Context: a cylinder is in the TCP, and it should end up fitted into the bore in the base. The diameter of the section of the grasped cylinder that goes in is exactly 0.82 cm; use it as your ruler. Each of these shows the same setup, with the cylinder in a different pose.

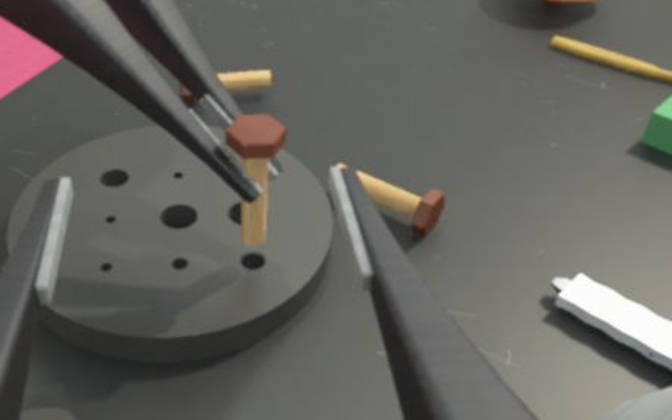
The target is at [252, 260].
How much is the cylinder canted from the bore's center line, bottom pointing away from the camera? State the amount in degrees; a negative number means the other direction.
0
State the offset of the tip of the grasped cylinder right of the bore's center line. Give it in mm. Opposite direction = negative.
0.0
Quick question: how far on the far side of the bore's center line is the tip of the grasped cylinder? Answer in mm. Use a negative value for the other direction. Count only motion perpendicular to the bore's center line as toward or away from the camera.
0.0
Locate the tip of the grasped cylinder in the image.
[253, 237]
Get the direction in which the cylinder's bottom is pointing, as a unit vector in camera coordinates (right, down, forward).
[0.01, 0.75, 0.66]

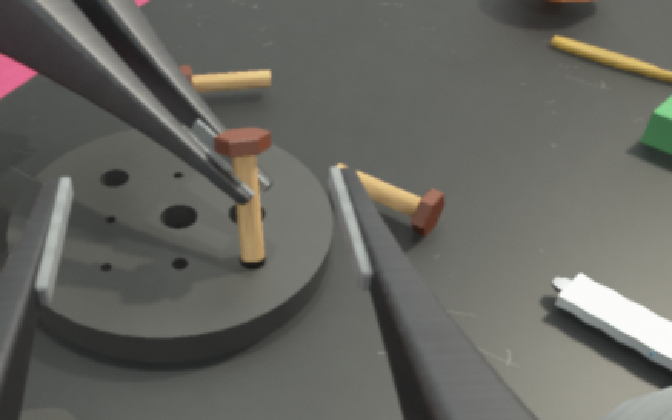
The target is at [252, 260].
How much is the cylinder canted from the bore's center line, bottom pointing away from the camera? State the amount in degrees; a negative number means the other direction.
-20
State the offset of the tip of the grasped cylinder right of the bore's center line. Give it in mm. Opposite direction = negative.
0.0
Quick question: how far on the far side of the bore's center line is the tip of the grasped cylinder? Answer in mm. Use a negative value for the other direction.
0.0
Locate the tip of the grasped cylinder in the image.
[252, 257]
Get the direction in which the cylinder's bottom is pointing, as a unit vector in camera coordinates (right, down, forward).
[0.10, 0.93, 0.36]

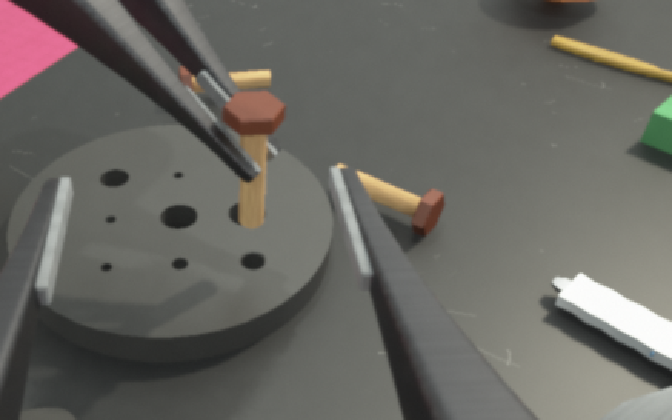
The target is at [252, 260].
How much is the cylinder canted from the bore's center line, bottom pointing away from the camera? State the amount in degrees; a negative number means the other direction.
0
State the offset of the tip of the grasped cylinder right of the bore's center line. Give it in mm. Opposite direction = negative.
-0.7
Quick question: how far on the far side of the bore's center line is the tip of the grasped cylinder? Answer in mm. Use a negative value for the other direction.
-1.5
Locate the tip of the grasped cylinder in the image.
[251, 220]
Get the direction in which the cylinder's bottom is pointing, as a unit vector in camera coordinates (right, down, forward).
[0.01, 0.75, 0.66]

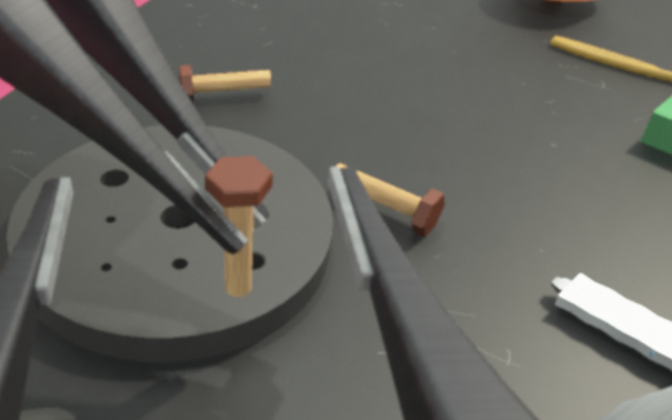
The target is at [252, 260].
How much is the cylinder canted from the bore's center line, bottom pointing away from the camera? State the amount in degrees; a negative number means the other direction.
0
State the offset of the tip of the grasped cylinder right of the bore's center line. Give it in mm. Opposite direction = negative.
-4.7
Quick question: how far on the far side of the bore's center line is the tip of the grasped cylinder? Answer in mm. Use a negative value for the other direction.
-27.2
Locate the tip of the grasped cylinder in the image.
[238, 287]
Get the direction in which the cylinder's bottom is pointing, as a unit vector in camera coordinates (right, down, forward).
[0.01, 0.75, 0.66]

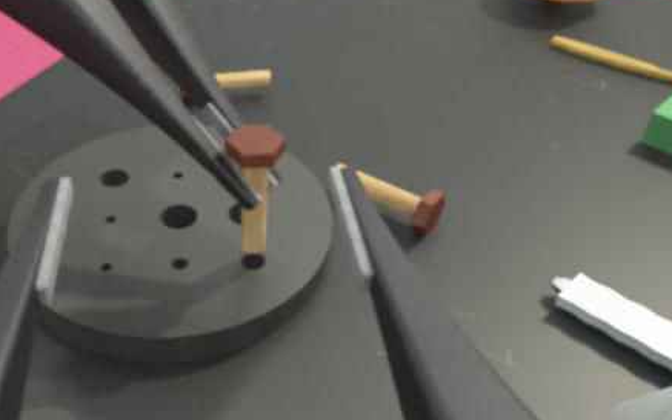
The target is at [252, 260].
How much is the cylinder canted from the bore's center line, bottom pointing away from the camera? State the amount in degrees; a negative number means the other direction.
0
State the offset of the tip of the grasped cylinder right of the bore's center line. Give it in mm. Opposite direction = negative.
0.0
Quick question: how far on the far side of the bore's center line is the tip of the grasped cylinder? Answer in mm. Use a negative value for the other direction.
0.0
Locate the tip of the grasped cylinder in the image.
[253, 245]
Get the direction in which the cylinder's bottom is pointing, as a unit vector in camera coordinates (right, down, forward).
[0.02, 0.75, 0.67]

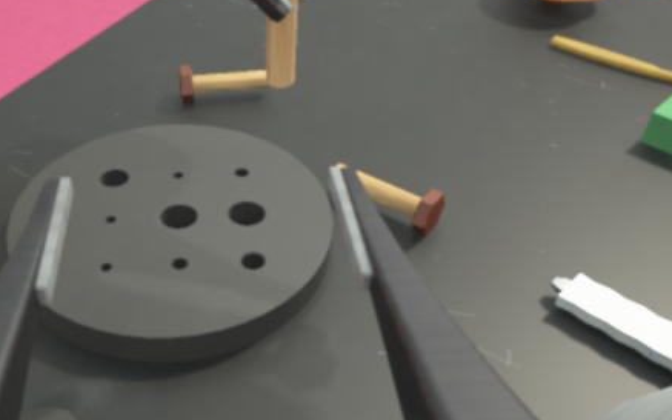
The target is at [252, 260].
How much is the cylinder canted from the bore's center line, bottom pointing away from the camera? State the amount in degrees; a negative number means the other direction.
2
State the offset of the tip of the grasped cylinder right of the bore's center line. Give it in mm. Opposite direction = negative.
6.6
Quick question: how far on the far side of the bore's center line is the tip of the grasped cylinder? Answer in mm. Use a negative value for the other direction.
3.6
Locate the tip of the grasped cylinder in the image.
[279, 80]
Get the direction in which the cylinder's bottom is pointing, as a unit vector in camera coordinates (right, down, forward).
[0.03, 0.73, 0.69]

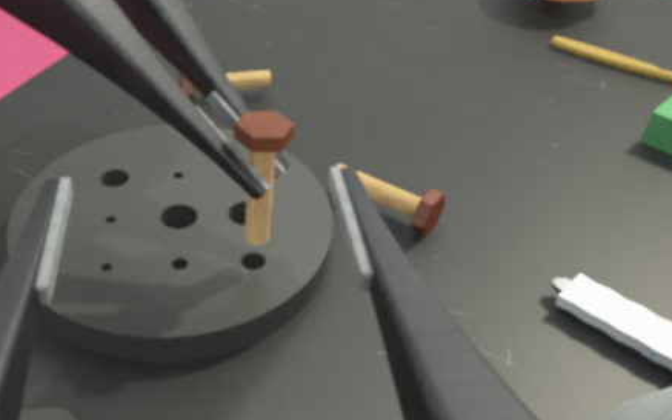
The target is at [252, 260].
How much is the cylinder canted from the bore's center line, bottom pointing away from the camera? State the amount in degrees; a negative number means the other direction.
-4
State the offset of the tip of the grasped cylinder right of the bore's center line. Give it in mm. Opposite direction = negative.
1.2
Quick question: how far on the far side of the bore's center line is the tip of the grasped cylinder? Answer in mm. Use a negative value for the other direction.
-0.6
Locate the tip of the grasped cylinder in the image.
[256, 237]
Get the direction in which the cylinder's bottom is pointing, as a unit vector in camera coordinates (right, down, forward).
[-0.02, 0.79, 0.61]

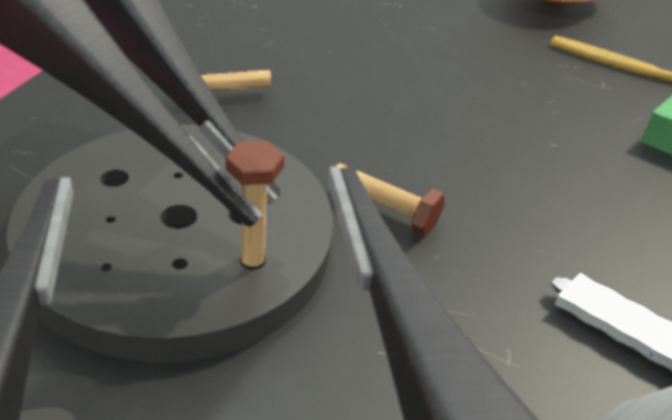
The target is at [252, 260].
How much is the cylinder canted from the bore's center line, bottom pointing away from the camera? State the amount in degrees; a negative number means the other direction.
0
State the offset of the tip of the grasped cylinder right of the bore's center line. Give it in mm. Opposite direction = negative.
0.0
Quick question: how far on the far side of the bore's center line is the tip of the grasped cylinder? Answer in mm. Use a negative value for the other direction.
0.0
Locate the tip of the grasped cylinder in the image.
[252, 258]
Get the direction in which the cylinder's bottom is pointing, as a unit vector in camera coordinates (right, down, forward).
[0.02, 0.74, 0.67]
